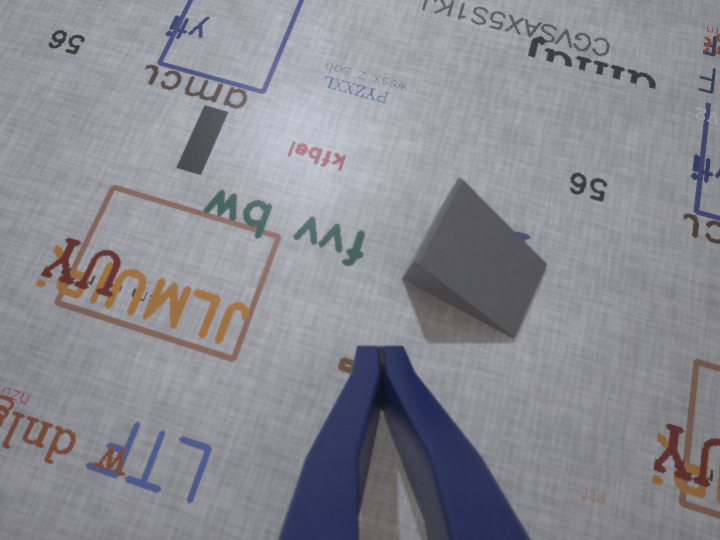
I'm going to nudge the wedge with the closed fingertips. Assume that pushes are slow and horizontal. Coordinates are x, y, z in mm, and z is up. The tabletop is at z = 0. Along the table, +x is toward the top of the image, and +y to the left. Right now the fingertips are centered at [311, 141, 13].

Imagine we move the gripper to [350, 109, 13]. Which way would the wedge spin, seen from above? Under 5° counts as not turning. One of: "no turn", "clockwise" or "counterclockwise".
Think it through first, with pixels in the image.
The push goes from [379, 368] to [447, 281].
In the image, it goes mostly up.
The center of mass is at [465, 257].
The push's line passes through the center of mass.
Pushing up, through the center of mass, slides it with almost no turn.
Answer: no turn
